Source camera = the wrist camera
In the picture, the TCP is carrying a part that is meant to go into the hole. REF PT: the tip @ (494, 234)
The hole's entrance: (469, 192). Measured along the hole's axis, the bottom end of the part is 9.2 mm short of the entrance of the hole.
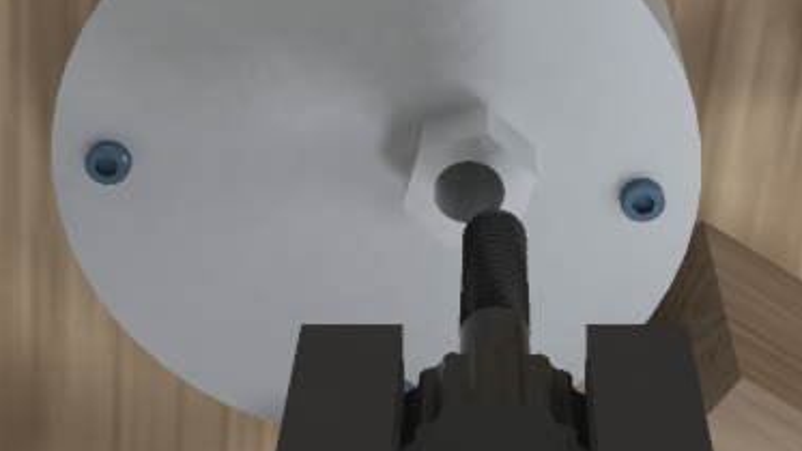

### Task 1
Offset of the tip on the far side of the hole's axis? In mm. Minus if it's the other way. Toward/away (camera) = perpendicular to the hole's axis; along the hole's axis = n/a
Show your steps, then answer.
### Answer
Tip at (494, 234), hole at (469, 192)
Gap along the axis ≈ 9.2 mm
Pushed straight in, it lands at (494, 193)
Its miss has a component of 0.6 px further from the camera
Scale that way ≈ 6.72 px/mm
Offset = 0.6 / 6.72 = 0.1 mm
Answer: 0.1
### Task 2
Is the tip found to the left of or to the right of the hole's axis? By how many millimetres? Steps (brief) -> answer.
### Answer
Tip at (494, 234), hole at (469, 192)
Gap along the axis ≈ 9.2 mm
Pushed straight in, it lands at (494, 193)
Its miss has a component of 25.8 px to the right
Scale that way ≈ 7.78 px/mm
Offset = 25.8 / 7.78 = 3.3 mm
Answer: right, 3.3 mm
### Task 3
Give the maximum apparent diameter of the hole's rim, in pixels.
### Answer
72 px
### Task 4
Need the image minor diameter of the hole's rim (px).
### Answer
62 px
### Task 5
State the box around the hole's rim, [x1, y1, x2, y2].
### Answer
[433, 161, 504, 223]
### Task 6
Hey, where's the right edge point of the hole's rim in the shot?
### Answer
(504, 193)
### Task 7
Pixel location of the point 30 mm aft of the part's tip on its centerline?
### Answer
(494, 406)
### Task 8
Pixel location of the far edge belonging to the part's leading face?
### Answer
(494, 261)
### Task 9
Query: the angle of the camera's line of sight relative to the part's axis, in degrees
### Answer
34 degrees
